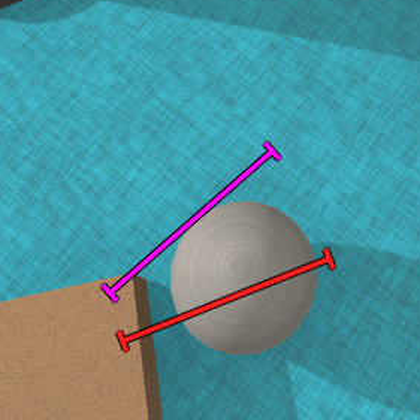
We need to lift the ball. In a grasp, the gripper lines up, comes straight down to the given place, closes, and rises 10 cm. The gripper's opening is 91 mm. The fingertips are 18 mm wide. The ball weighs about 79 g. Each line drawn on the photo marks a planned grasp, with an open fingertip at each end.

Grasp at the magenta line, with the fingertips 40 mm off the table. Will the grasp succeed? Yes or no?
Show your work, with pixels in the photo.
Open fingertips: [109, 292] and [272, 151]
Way in: clear.
The fingers overlap it by 14 mm from their tips.
They meet a corner or a slope.
That's too steep for friction to hold.
Answer: No
